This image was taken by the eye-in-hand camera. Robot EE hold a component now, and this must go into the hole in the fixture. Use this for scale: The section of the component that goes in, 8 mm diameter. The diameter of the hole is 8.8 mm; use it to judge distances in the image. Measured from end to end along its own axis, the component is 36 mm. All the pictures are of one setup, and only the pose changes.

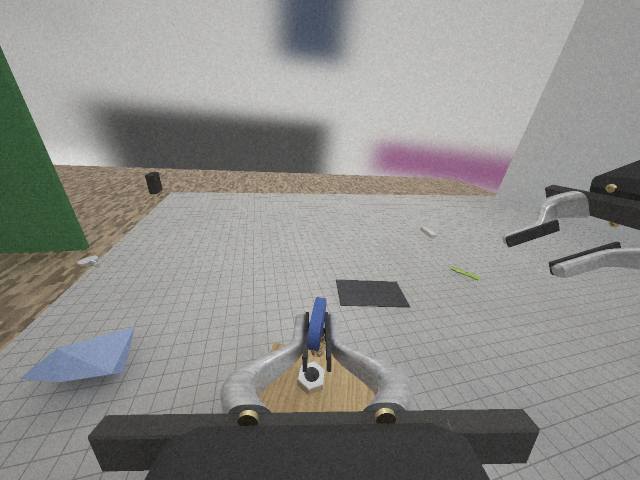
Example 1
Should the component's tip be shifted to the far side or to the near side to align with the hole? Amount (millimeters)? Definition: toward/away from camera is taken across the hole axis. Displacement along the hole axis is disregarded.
1.1 mm to the near side
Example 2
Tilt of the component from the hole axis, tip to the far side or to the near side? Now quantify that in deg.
12° to the far side
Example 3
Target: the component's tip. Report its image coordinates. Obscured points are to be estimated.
(317, 350)

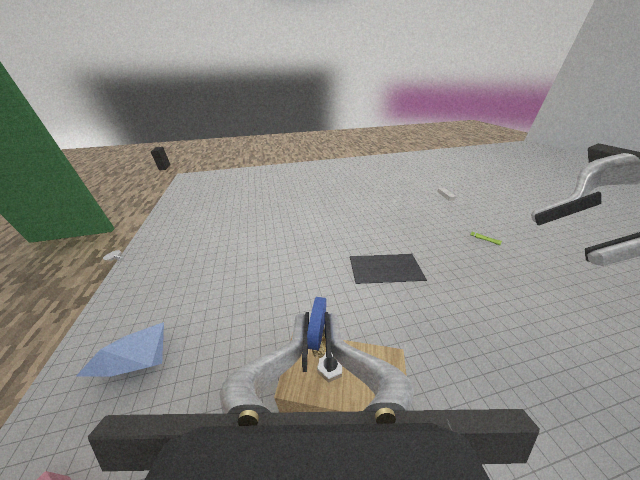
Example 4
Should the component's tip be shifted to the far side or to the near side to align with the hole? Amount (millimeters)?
3.3 mm to the far side
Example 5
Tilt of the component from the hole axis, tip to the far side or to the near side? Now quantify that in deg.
0°
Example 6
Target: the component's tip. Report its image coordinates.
(318, 351)

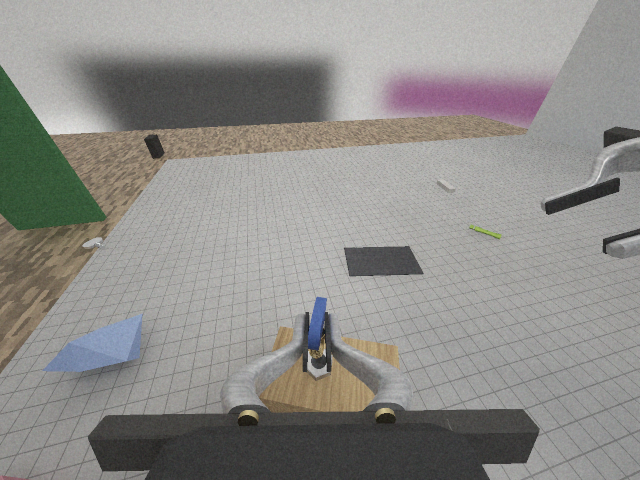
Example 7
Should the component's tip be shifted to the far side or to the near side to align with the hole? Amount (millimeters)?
0.9 mm to the near side
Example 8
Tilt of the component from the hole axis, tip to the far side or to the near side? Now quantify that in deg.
2° to the near side
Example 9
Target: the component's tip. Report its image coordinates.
(316, 351)

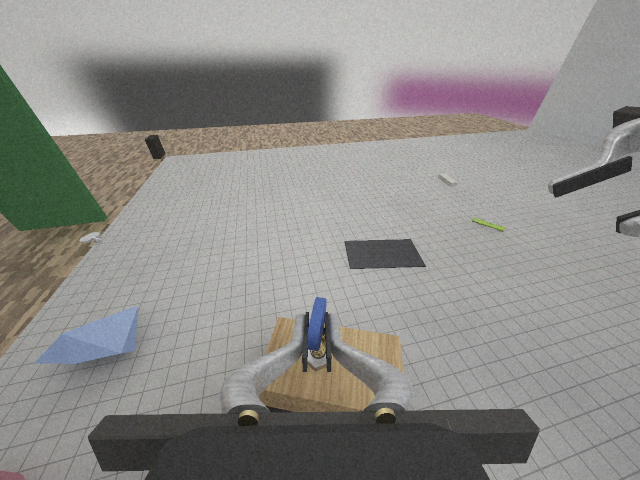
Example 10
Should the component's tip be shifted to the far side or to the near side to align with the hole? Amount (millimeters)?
0.0 mm
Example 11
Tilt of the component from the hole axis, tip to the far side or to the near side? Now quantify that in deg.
0°
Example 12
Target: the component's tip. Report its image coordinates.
(318, 350)

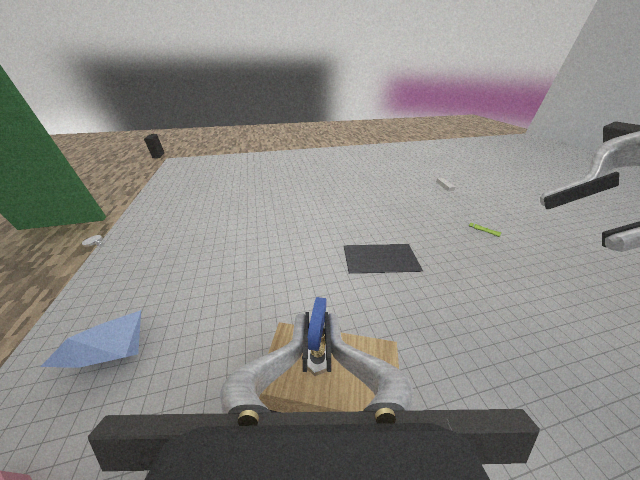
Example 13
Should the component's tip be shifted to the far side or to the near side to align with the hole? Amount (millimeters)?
0.0 mm
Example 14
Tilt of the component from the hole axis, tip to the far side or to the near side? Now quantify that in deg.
0°
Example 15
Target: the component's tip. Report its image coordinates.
(317, 350)

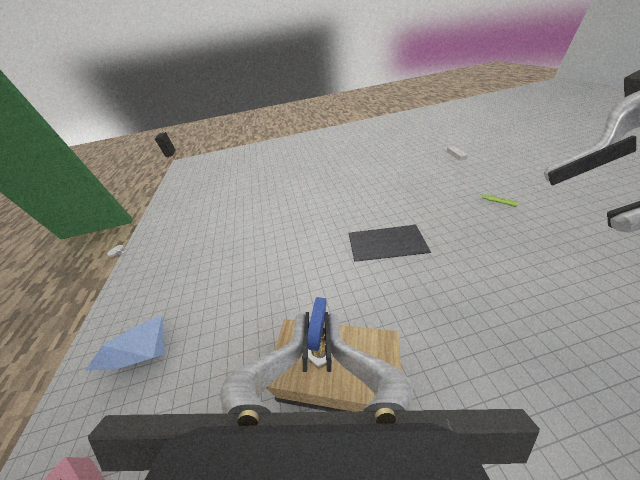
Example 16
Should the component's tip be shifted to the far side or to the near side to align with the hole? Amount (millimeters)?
3.8 mm to the far side
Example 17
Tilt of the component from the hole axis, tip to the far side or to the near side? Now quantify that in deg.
2° to the near side
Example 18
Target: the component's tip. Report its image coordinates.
(317, 350)

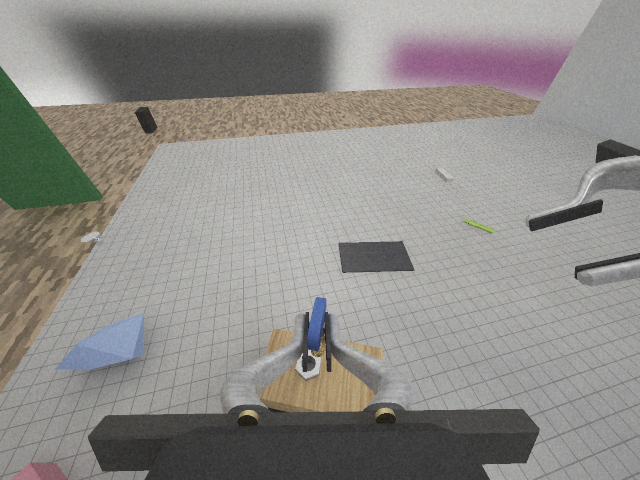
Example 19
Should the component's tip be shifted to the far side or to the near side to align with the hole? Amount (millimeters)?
0.4 mm to the far side
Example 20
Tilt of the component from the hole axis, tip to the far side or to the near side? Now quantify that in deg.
6° to the near side
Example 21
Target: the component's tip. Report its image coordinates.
(317, 350)
